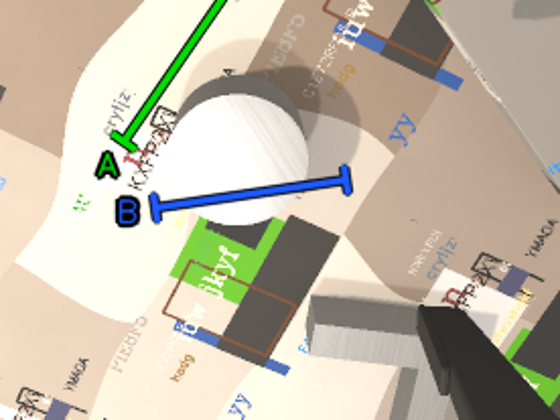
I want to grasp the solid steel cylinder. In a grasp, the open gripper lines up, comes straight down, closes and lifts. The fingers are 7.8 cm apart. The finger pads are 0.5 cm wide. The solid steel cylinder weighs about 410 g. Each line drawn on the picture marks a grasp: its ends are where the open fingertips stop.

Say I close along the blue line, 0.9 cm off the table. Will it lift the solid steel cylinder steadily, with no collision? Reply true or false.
false
